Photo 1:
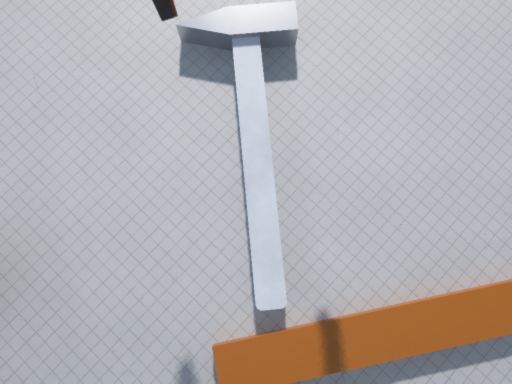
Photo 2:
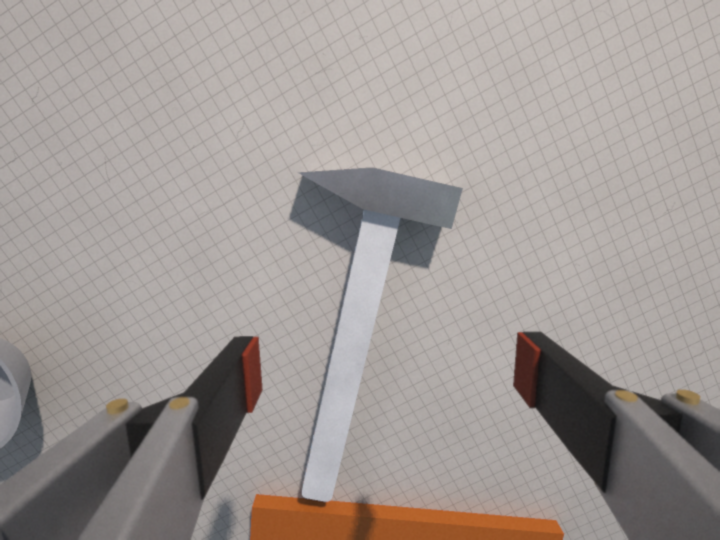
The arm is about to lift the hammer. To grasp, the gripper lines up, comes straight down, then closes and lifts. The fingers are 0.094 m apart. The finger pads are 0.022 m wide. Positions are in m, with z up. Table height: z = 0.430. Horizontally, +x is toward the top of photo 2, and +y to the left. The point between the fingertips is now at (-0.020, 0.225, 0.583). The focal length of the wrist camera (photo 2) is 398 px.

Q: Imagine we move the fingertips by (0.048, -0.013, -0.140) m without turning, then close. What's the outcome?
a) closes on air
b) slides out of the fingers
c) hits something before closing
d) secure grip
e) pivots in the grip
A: d

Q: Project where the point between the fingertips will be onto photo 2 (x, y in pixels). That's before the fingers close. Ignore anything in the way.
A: (393, 205)

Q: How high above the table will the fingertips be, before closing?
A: 0.013 m

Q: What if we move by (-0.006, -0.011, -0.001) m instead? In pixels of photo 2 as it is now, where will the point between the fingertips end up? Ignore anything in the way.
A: (416, 375)

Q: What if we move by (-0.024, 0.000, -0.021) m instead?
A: (383, 391)

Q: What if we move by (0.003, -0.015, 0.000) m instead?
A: (429, 354)

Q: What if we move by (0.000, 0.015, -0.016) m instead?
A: (347, 344)

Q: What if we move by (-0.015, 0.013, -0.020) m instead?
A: (353, 374)

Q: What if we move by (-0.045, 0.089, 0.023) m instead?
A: (128, 514)

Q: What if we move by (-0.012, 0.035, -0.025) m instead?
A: (302, 362)

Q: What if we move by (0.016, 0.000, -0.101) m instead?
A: (376, 262)
